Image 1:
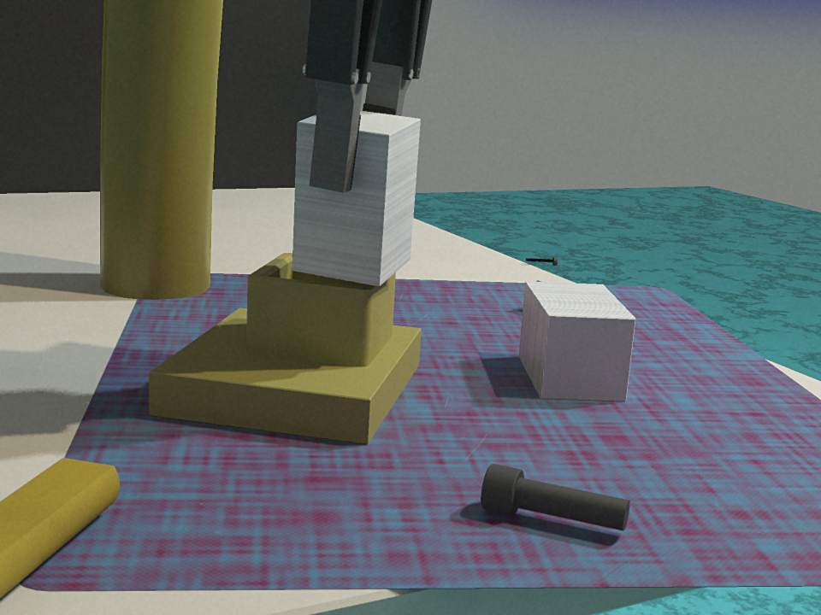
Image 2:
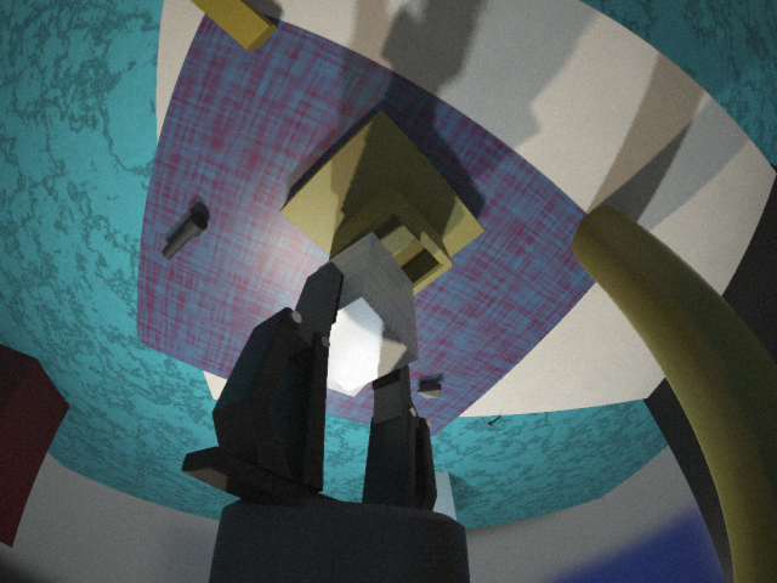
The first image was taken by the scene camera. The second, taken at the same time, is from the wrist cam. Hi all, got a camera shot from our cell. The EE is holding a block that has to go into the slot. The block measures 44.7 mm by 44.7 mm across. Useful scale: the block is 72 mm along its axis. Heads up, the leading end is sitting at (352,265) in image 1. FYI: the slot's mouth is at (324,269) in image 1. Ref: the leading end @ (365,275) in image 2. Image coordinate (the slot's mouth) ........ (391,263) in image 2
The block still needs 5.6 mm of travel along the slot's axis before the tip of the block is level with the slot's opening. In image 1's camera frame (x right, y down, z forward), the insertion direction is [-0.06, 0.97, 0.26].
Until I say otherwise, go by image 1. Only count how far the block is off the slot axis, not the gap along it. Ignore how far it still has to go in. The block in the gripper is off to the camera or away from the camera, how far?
To the camera, 11.8 mm.
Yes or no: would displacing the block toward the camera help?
No
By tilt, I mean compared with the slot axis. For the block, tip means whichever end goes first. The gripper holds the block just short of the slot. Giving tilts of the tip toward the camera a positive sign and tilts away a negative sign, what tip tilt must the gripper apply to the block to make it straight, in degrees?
+5.6°
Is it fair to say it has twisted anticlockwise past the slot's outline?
No
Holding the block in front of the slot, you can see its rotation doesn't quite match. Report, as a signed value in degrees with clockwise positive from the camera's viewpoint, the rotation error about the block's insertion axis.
+7.0 degrees
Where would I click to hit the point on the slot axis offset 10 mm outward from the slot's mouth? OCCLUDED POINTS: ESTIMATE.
(325,250)
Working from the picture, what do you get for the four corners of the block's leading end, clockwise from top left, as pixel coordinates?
(291,270), (327,246), (410,260), (379,286)
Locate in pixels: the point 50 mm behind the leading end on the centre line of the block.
(358,166)
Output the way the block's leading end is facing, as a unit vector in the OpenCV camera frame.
[-0.07, 0.94, 0.35]
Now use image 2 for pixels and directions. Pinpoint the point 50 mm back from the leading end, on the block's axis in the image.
(357,322)
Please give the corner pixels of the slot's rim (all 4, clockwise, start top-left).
(340,263), (394,216), (440,264), (388,303)
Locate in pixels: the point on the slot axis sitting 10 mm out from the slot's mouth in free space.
(392,271)
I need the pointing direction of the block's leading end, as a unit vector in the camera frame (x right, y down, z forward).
[0.02, -0.54, 0.84]
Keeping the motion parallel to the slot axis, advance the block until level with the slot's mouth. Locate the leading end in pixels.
(365,270)
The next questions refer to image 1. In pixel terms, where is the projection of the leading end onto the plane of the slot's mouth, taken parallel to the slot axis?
(352,276)
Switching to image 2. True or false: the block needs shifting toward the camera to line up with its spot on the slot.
True
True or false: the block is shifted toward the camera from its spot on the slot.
False
